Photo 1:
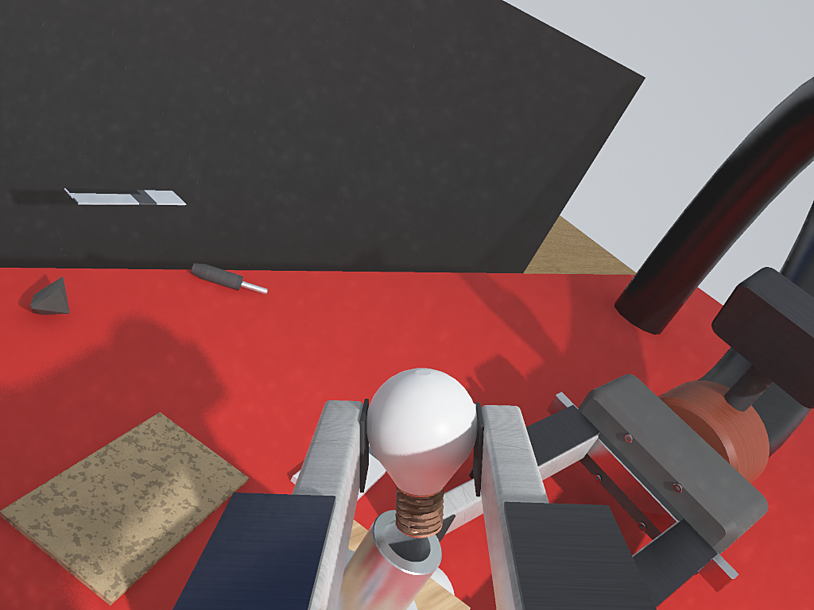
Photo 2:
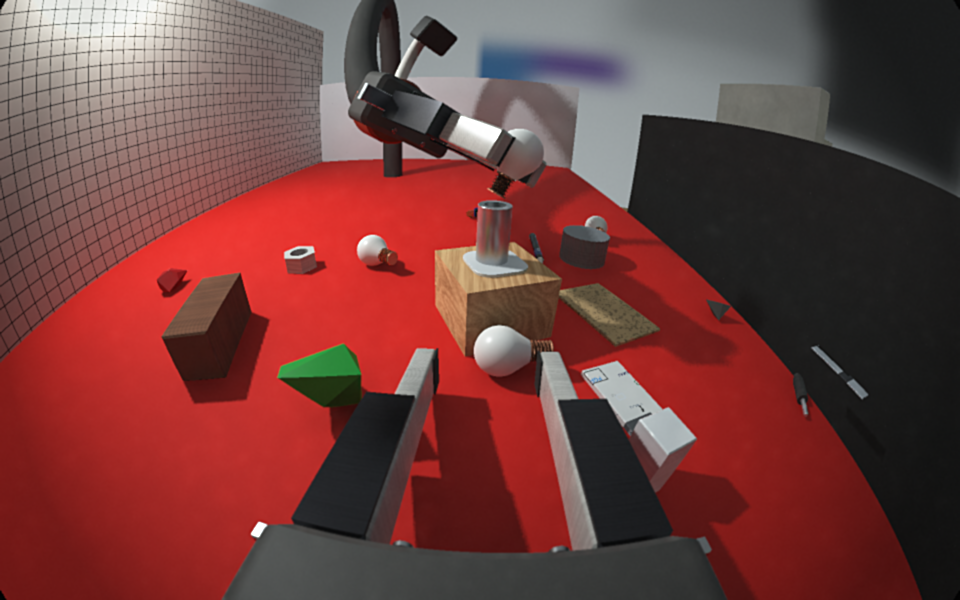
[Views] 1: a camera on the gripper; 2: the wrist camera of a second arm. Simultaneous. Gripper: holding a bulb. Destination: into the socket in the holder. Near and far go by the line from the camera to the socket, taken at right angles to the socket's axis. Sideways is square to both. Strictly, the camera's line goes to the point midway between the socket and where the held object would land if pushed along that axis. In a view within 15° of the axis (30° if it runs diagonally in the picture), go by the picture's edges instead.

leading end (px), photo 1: (419, 524)
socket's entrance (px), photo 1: (408, 540)
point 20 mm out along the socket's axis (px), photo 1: (439, 494)
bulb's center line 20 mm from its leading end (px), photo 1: (420, 462)
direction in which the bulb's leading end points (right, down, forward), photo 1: [-0.02, 0.96, 0.27]
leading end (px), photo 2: (496, 194)
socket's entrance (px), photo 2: (495, 204)
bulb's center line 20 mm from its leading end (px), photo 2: (511, 167)
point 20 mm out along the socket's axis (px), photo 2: (497, 174)
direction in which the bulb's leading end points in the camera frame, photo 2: [-0.48, 0.82, 0.30]
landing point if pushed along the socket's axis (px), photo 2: (495, 204)
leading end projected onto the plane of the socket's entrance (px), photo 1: (408, 540)
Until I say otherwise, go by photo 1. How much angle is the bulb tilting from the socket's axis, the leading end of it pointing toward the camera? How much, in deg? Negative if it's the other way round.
+1
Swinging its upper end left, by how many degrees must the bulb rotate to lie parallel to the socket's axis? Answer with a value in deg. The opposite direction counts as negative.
-27
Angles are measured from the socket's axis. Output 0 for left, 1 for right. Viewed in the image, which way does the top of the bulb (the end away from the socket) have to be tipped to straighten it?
1
